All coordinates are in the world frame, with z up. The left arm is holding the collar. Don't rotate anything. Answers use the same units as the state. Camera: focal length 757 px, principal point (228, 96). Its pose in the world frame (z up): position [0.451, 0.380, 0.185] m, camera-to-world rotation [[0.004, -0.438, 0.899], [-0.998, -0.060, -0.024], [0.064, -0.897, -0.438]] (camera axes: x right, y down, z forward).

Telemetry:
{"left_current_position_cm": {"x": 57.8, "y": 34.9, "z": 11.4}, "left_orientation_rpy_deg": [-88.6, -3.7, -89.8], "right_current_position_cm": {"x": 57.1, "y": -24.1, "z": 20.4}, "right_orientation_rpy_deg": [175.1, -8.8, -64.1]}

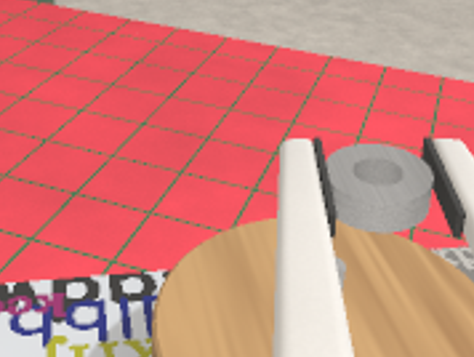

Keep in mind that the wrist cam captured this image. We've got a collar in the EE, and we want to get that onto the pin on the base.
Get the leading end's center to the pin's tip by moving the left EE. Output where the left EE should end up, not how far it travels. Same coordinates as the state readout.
{"x": 58.1, "y": 35.5, "z": 9.6}

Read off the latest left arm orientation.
[-88.6, -3.7, -89.8]

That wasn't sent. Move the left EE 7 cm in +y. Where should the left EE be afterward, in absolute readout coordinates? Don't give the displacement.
{"x": 57.8, "y": 41.9, "z": 11.4}
